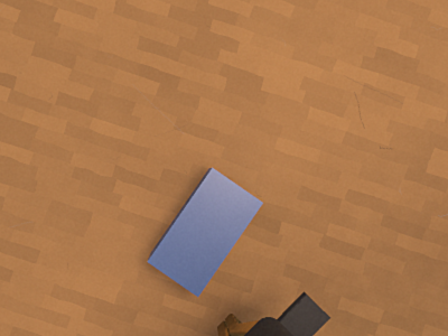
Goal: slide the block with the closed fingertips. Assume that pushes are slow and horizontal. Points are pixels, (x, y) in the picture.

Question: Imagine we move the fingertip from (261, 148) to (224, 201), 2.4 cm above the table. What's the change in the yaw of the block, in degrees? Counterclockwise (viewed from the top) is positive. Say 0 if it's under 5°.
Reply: 0
